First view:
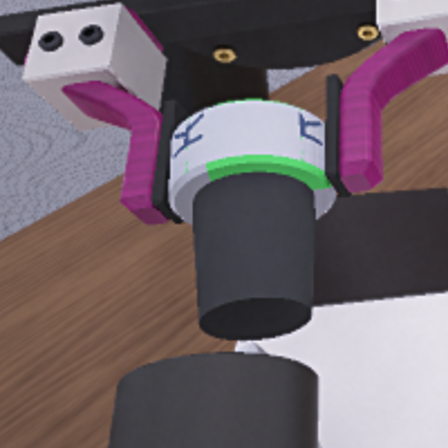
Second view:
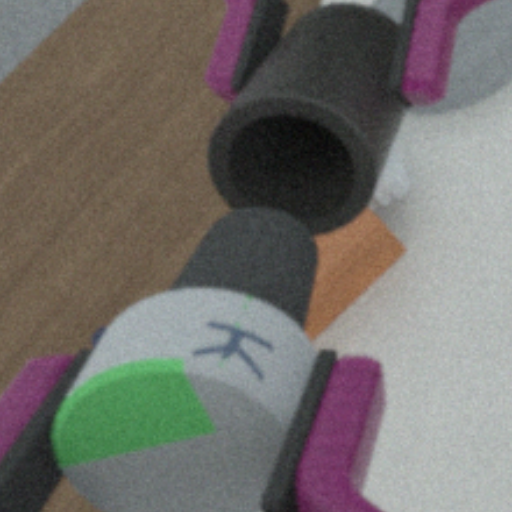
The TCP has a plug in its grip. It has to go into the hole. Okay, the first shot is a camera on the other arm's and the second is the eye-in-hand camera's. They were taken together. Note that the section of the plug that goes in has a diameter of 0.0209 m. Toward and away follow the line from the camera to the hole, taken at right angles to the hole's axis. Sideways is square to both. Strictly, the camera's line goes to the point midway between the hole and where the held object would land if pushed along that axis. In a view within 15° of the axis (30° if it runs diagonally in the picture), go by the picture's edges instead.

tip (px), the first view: [256, 320]
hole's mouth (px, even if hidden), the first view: [222, 382]
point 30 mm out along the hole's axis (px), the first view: [236, 211]
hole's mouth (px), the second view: [291, 169]
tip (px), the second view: [261, 254]
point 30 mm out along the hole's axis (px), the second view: [221, 293]
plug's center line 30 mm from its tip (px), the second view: [195, 409]
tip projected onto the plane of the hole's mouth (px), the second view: [287, 206]
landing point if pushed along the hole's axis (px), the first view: [252, 393]
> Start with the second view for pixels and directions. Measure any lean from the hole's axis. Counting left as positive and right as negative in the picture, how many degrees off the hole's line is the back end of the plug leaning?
-4°
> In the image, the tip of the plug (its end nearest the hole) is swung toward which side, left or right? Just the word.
left
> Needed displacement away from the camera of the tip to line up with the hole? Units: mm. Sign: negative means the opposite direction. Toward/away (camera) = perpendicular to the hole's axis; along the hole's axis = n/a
-7.4
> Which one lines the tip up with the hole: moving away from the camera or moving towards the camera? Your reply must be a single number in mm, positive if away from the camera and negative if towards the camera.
-7.4
